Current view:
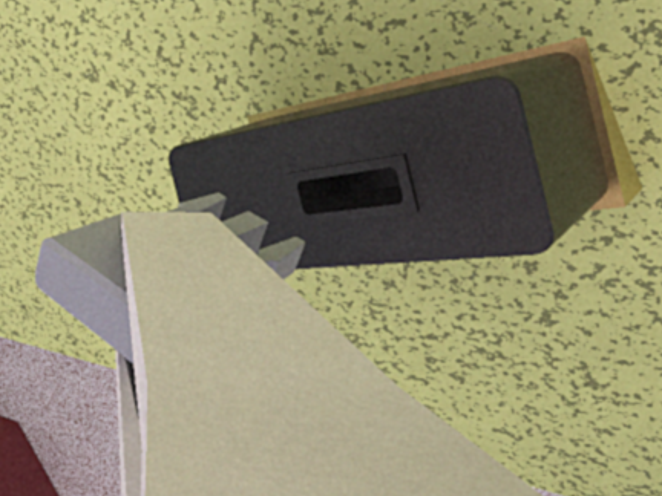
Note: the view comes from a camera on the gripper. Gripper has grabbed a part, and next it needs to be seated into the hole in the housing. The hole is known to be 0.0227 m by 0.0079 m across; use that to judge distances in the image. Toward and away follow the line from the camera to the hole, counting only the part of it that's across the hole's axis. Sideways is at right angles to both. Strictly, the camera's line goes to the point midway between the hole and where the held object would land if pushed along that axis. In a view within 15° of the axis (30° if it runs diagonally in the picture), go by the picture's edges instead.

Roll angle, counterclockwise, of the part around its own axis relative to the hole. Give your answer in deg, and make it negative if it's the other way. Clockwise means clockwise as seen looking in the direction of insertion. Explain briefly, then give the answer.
Across its leading end, its midline runs from (212, 207) to (299, 258)
Matched to the hole, that would run from (211, 236) to (300, 227)
So it's rolled about 35° clockwise
=> -35
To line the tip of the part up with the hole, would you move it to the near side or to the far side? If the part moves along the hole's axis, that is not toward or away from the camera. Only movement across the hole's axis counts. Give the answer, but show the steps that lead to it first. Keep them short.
Leading end at (254, 232), hole at (347, 192)
Gap along the axis ≈ 32.8 mm
Pushed straight in, it lands at (335, 193)
Its miss has a component of 11.3 px to the far side
Scale that way ≈ 4.28 px/mm
Offset = 11.3 / 4.28 = 2.6 mm
=> Near side
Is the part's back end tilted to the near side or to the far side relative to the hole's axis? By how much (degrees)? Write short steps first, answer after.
If it were straight, the part would be seen about 35° from end-on
It's seen about 36° from end-on
Its back end leans 36 - 35 = 1° to the far side, so its leading end points to the near side
=> 1° to the far side
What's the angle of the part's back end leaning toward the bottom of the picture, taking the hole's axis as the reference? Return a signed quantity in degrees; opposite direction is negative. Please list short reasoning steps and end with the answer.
Leading end at (254, 232)
30 mm back along its center line: (152, 276)
If it were straight, that would be at (155, 279)
The difference has a component of 3.8 px toward the top of the picture
At about 6.27 px/mm, that's 3.8 / 6.27 = 0.6 mm
Its back end leans asin(0.6 / 30) = 1° that way, so its leading end points toward the bottom of the picture
=> -1
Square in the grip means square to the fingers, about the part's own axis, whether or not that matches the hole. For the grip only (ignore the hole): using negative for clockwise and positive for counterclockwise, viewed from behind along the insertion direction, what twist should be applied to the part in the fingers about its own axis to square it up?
12°
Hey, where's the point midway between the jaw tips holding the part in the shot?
(160, 270)
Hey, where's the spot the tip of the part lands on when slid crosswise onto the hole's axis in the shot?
(267, 231)
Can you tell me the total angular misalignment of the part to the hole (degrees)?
1
